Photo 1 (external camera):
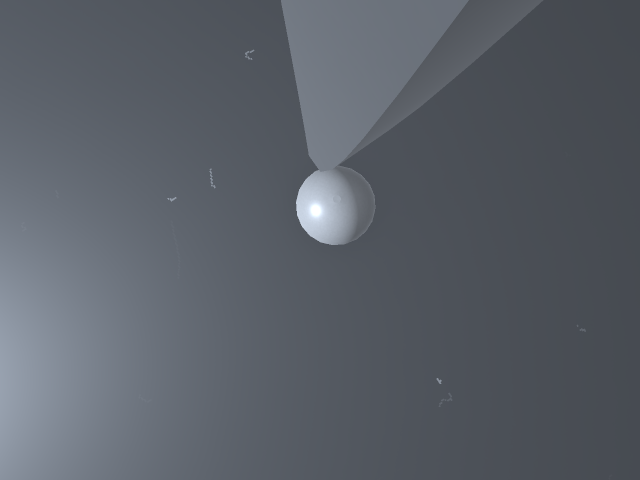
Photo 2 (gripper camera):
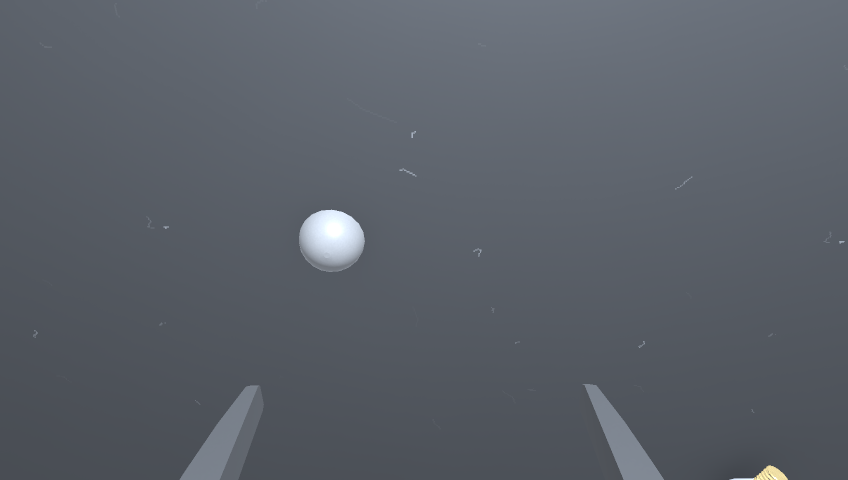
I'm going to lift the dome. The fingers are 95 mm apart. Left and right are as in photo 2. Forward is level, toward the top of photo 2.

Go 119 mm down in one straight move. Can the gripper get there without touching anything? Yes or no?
No
